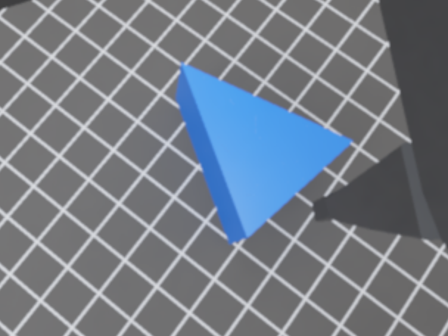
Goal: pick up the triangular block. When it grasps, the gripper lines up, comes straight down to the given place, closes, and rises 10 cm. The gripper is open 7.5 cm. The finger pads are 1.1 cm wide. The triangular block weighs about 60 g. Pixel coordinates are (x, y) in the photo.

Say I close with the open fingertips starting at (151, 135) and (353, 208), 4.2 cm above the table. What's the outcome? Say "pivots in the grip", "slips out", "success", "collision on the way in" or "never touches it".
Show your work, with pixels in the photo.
Way in: clear.
Between the pads: nothing. They close 0.4 cm short of it.
Answer: never touches it
